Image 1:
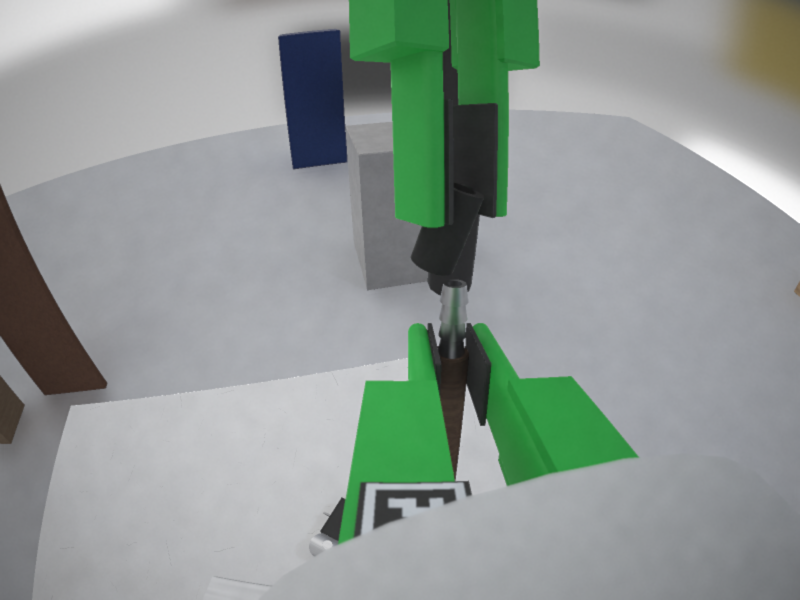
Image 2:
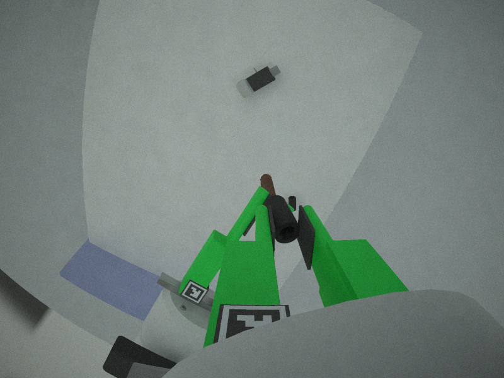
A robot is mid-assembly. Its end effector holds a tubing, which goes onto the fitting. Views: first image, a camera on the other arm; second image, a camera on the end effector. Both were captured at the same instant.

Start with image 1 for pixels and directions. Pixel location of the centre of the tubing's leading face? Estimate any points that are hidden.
(431, 264)
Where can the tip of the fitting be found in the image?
(455, 283)
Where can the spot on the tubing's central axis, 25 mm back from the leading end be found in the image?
(458, 195)
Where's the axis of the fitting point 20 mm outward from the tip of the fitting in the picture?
(457, 221)
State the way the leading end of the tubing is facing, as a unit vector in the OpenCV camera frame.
[-0.31, 0.82, 0.48]
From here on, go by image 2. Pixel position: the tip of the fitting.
(272, 221)
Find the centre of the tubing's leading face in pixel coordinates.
(274, 205)
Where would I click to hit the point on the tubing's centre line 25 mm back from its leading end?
(286, 230)
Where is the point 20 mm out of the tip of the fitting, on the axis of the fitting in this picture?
(274, 235)
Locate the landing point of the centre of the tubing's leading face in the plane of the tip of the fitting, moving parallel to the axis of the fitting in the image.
(273, 203)
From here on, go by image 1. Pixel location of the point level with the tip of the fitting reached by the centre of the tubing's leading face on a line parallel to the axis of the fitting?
(431, 271)
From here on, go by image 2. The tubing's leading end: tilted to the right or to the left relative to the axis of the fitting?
Left
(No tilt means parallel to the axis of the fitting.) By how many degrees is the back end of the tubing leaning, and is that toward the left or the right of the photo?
9°, toward the right.
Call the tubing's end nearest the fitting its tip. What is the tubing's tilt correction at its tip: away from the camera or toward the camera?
The tip needs 17° away from the camera.
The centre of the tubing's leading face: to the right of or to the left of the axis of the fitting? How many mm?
Right, 2.7 mm
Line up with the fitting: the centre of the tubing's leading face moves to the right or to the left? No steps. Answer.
Left
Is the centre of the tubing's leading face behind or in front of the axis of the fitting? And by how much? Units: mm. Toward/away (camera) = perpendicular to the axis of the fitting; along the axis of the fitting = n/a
In front, 12.3 mm
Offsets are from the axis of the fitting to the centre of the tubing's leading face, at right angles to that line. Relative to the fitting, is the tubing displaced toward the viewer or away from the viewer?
Toward the viewer
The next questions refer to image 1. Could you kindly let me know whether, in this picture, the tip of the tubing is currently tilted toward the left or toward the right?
The tip is tilted toward the left.
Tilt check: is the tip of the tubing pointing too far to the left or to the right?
left
